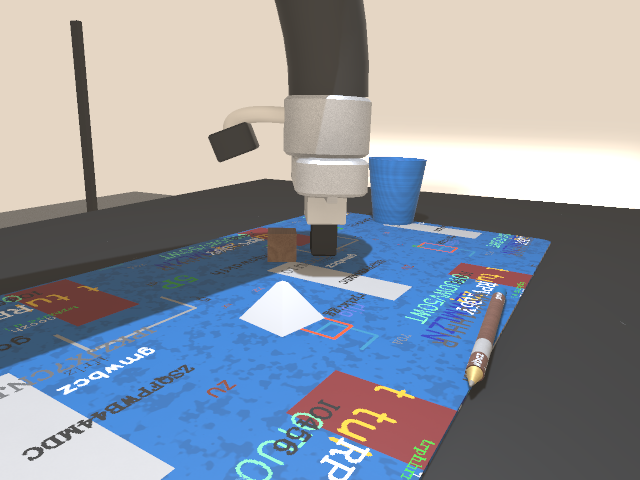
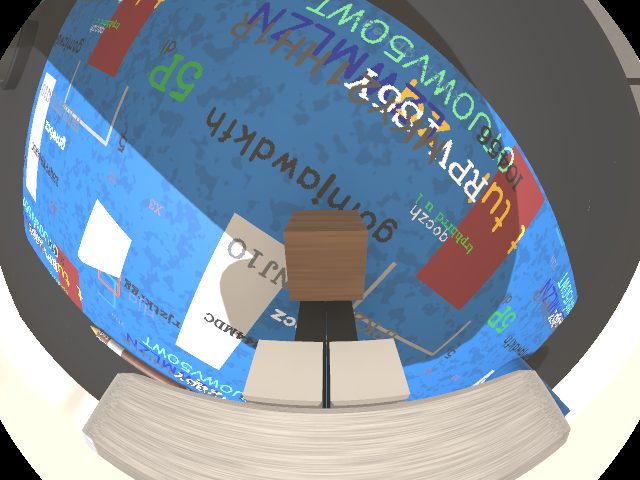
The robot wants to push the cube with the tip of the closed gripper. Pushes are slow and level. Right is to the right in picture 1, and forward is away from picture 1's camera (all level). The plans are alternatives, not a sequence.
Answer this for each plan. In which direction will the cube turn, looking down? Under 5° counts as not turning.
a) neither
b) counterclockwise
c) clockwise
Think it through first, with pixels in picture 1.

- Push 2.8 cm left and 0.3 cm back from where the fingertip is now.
Center of mass: (281, 244)
Path: (322, 253) to (292, 253)
The line of the push goes through the center of mass.
That leaves almost no lever to turn it.
Answer: a

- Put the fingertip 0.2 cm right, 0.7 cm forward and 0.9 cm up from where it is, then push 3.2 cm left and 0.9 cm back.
Center of mass: (281, 244)
Path: (325, 242) to (290, 243)
The line of the push goes through the center of mass.
That leaves almost no lever to turn it.
Answer: a
